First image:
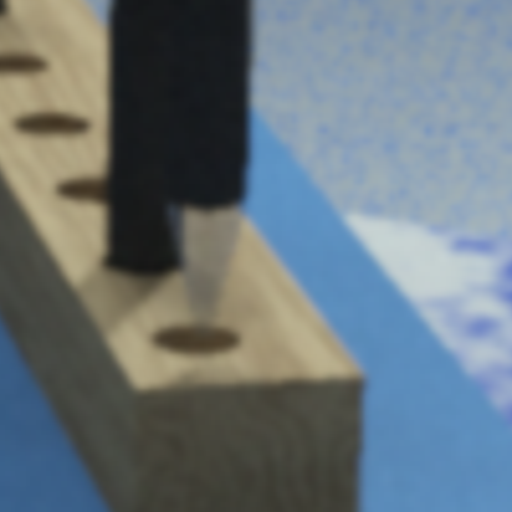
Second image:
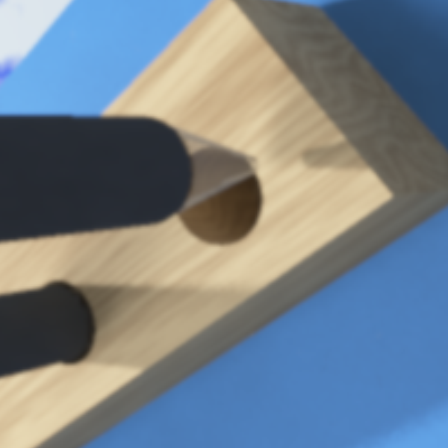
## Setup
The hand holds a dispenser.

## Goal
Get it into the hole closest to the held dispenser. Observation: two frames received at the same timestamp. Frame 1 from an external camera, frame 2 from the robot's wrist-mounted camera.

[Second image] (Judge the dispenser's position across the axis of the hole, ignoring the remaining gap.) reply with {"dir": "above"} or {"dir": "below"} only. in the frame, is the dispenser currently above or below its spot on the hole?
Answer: {"dir": "above"}

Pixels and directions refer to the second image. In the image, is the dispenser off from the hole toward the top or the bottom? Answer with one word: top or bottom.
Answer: top

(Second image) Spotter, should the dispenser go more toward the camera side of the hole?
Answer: No
